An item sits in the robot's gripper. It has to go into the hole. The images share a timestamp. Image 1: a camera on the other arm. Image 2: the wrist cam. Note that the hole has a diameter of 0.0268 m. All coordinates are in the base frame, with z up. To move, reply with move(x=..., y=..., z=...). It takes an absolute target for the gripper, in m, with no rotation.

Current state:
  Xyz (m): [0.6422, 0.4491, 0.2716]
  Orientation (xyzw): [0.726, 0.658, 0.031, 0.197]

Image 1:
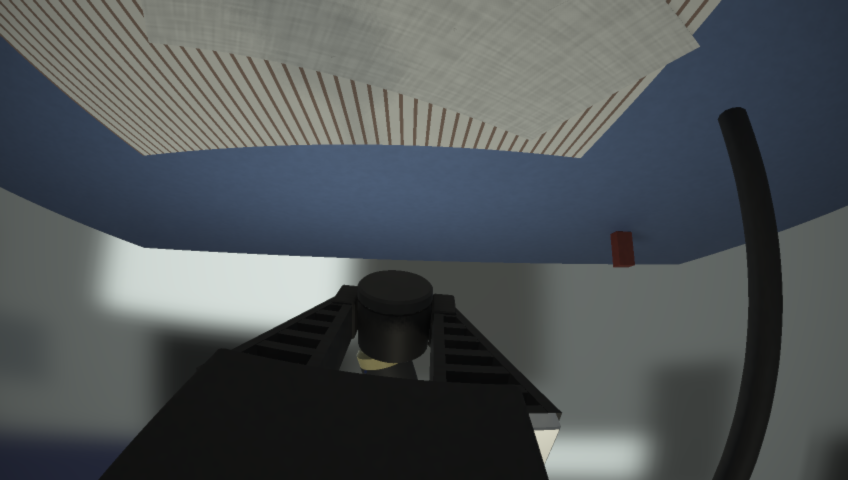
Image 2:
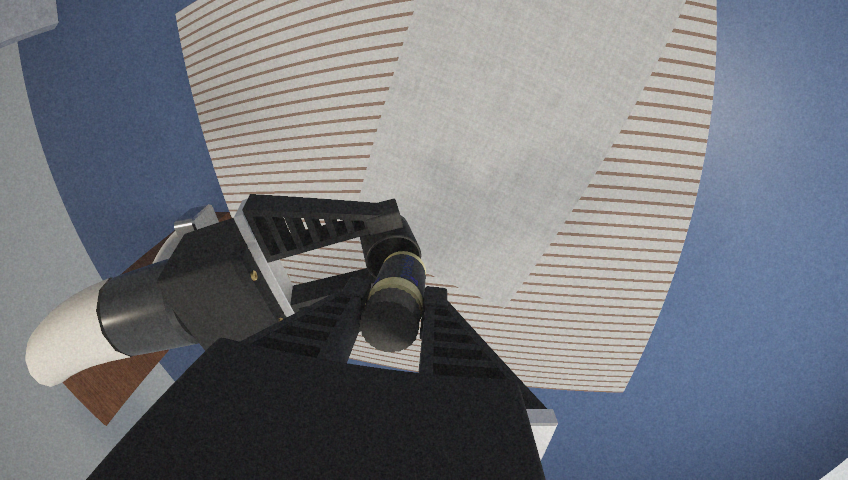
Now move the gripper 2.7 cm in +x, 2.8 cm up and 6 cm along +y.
move(x=0.6692, y=0.5091, z=0.2996)
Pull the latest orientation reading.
[0.726, 0.658, 0.031, 0.197]
